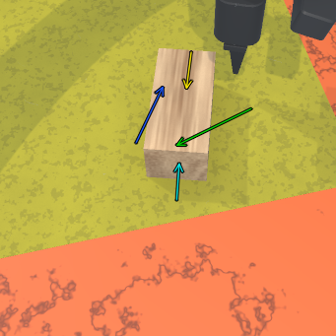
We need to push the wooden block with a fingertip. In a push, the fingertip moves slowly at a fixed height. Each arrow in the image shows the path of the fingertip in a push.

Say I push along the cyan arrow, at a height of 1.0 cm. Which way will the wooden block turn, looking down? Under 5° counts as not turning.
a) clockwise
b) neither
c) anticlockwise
b
